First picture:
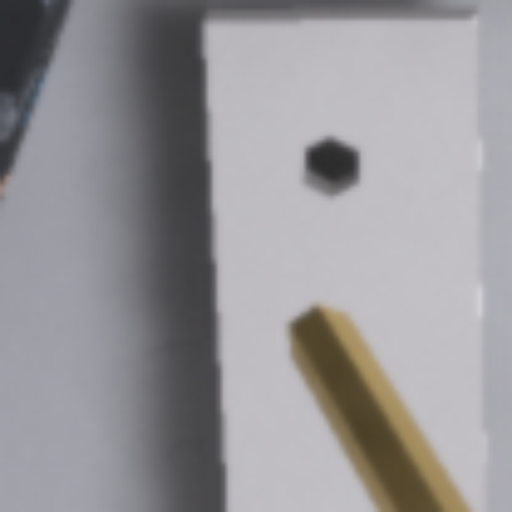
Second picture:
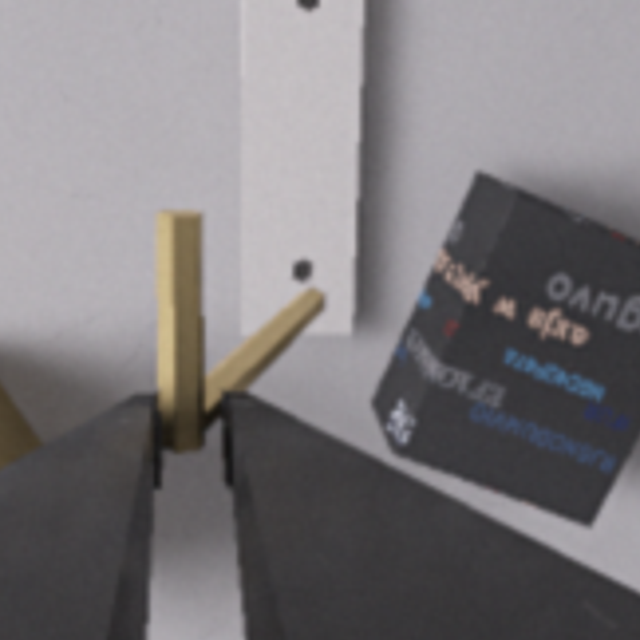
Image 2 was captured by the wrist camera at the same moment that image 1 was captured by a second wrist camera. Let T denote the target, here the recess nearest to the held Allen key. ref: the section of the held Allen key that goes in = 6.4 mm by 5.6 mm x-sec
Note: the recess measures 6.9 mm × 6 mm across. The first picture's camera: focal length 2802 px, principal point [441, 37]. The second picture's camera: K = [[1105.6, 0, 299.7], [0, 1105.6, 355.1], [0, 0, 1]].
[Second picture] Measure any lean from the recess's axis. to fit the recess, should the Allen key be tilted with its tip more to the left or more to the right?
left

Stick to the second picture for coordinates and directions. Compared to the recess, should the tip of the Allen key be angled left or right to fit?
Left.

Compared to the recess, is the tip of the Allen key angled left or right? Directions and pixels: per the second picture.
Right.

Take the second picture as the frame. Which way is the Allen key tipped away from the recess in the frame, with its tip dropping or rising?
dropping

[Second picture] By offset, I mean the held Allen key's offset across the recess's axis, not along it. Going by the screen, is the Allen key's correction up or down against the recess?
The correction is down on the screen.

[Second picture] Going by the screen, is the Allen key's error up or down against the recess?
The error is up on the screen.

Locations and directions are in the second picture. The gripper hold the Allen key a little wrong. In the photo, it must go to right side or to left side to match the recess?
Right side

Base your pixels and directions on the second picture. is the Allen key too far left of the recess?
yes
